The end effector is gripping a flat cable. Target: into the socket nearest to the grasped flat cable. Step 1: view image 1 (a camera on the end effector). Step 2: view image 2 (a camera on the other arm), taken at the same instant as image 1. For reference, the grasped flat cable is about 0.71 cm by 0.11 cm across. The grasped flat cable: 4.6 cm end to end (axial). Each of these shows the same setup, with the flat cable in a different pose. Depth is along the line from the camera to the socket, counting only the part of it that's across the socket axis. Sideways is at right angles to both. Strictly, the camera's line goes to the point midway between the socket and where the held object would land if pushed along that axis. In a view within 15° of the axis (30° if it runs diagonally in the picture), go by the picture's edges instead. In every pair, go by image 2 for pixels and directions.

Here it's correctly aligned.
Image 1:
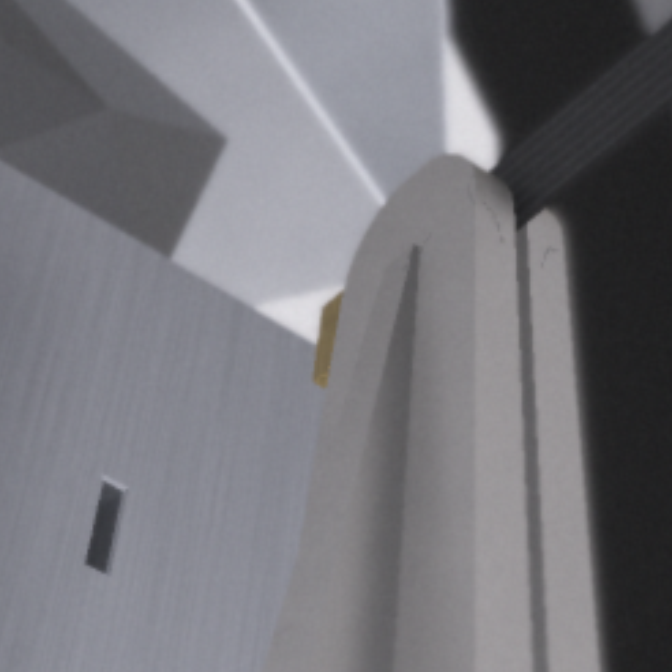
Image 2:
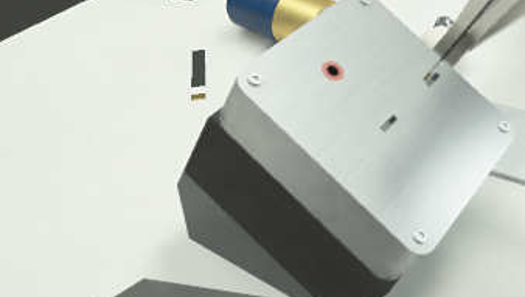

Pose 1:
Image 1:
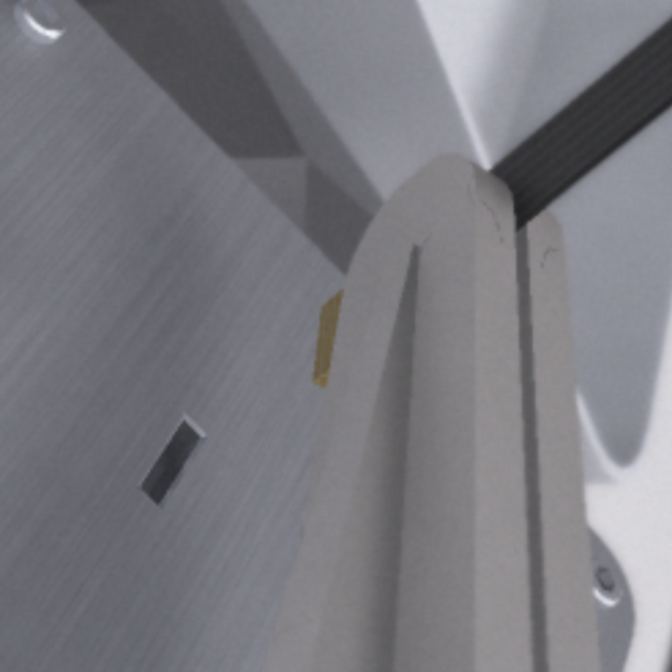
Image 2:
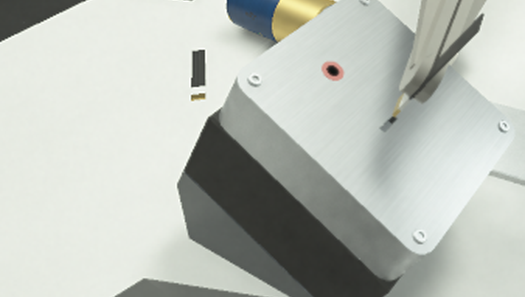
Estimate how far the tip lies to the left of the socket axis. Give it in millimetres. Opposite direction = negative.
1.3

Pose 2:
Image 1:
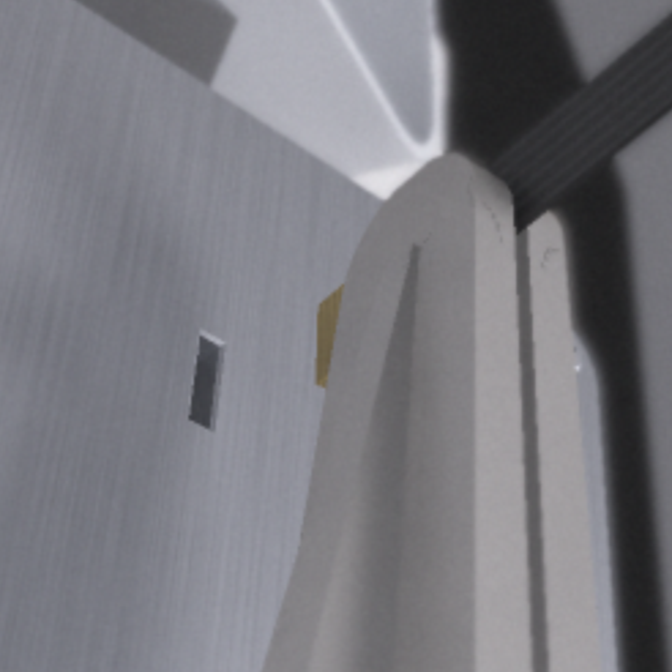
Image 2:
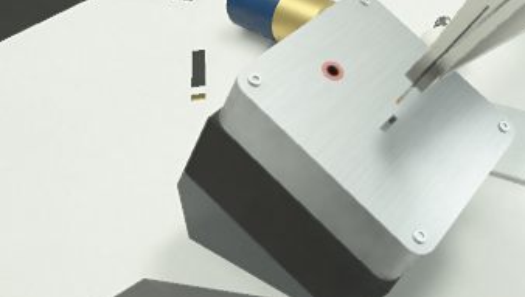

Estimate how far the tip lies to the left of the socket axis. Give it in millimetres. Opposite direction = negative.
2.1

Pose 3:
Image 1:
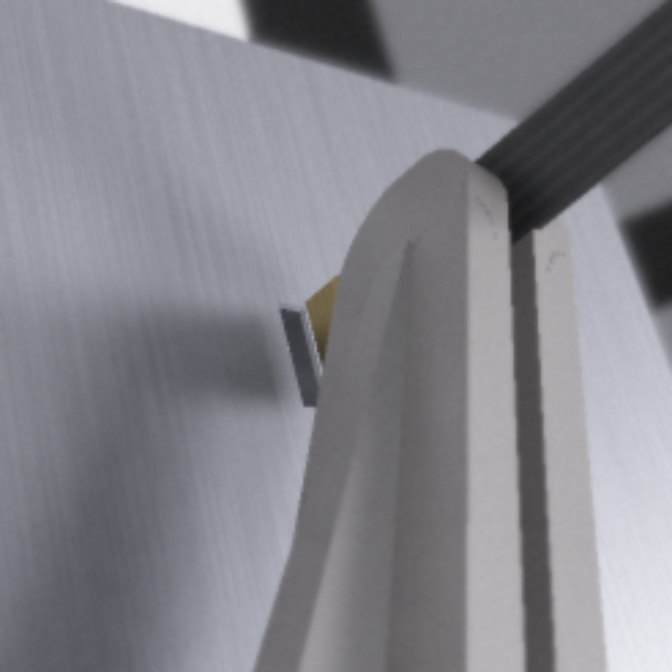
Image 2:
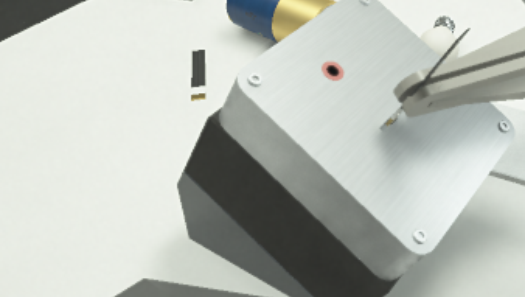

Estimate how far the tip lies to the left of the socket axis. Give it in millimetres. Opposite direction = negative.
0.0
